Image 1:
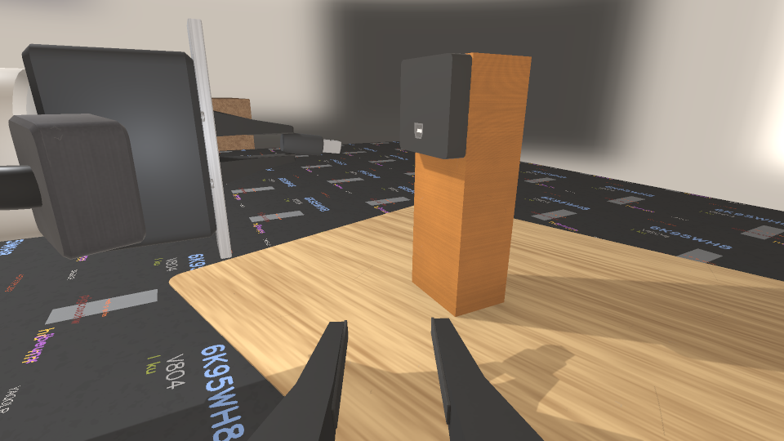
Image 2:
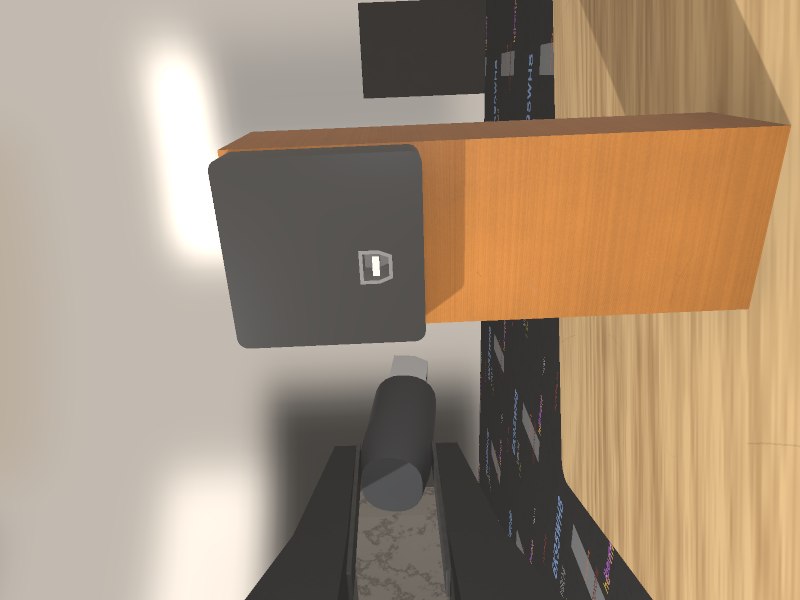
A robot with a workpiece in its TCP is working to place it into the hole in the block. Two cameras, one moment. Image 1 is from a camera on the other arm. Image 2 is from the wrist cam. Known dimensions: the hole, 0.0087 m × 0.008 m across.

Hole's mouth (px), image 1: (418, 130)
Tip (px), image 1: (338, 147)
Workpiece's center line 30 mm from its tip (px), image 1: (291, 143)
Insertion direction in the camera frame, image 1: [0.89, -0.14, 0.44]
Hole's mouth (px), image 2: (375, 267)
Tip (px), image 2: (411, 371)
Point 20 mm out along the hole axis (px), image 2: (374, 292)
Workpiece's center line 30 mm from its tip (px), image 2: (395, 463)
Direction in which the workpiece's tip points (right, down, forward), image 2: [0.11, -0.41, 0.91]
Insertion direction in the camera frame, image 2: [-0.02, -0.40, 0.92]
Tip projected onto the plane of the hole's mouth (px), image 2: (404, 278)
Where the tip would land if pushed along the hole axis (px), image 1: (415, 143)

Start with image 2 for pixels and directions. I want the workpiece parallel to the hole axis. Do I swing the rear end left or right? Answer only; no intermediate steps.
Right

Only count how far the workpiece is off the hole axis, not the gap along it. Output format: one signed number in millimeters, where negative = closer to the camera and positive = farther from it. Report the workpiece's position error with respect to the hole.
3.8

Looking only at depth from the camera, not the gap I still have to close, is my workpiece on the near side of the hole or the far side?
It's on the far side.

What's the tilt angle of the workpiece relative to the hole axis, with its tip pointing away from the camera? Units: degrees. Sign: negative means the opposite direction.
-1

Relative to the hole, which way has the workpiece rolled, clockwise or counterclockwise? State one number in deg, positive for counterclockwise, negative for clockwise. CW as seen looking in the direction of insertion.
-1
